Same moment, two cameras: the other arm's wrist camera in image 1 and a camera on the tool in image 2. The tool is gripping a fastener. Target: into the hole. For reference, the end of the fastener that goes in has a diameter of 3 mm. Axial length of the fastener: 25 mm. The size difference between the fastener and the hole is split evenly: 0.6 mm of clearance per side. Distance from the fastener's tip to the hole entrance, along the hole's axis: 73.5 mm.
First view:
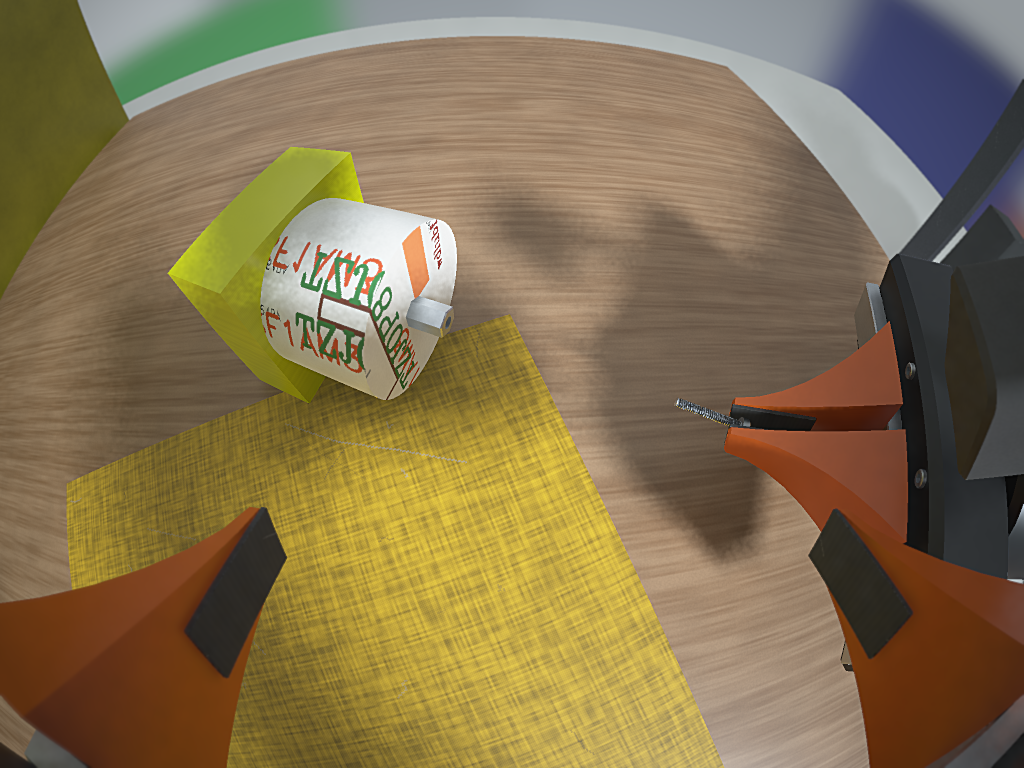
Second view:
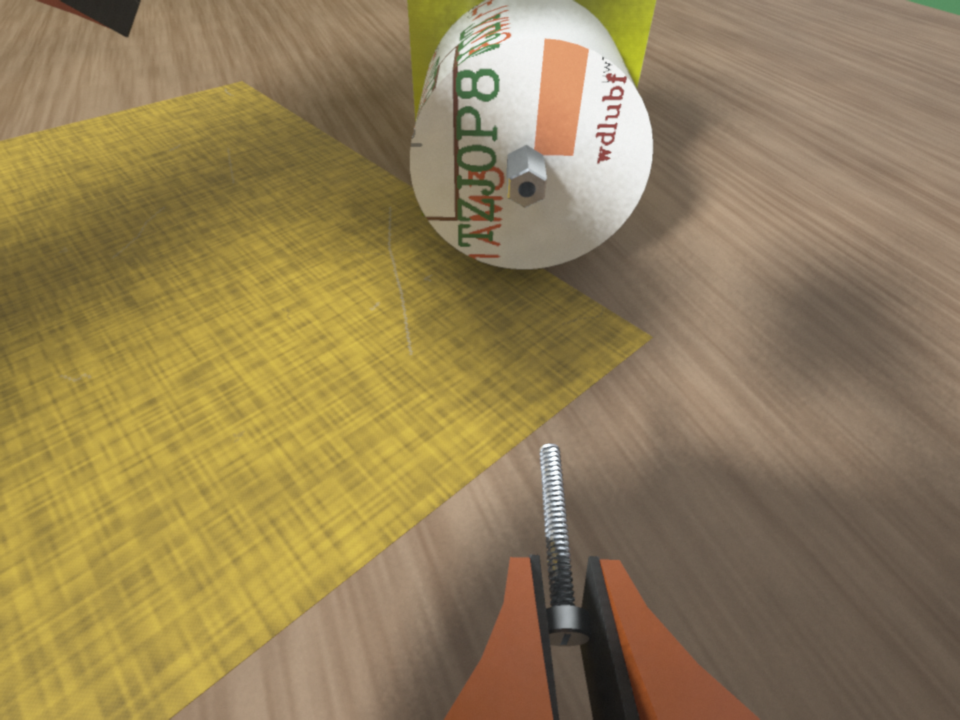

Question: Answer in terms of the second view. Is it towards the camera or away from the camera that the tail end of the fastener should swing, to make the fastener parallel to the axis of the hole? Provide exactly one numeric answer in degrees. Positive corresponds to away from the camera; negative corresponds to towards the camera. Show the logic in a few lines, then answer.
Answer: If it were straight, the fastener would be seen about 56° from end-on
It's seen about 56° from end-on
Its tail end leans 56 - 56 = 0°
So: 0
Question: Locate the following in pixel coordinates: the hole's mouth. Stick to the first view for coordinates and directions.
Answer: [448, 322]
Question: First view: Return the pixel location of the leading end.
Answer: [676, 401]
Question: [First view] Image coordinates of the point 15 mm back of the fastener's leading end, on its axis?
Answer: [719, 418]
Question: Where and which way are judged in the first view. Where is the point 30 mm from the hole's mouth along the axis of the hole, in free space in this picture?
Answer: [539, 353]
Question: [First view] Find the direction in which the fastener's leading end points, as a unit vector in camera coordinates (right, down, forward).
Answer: [-0.93, -0.34, 0.13]
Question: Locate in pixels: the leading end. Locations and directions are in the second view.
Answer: [549, 448]
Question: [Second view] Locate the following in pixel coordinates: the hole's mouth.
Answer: [526, 189]
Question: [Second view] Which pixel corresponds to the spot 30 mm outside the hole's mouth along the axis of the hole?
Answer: [533, 266]
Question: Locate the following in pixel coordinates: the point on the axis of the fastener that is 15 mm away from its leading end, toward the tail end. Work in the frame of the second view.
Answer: [558, 551]
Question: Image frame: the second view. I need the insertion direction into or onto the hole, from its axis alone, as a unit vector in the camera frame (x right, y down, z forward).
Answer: [0.02, -0.72, 0.69]
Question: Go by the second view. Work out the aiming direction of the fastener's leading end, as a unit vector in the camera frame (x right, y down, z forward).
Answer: [0.02, -0.73, 0.69]
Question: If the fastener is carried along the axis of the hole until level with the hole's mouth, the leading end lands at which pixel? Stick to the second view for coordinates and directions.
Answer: [526, 187]
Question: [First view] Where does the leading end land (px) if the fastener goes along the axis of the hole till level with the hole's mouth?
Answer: [447, 321]
